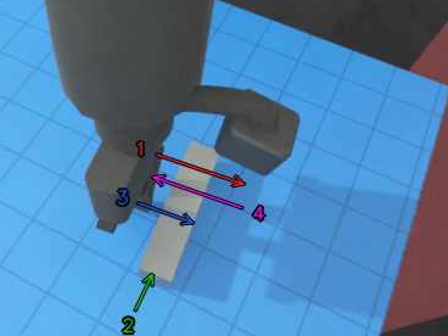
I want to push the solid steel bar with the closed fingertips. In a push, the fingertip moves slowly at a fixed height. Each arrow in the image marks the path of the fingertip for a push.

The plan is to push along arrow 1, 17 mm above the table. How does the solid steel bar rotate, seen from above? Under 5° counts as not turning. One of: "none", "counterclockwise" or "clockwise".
clockwise
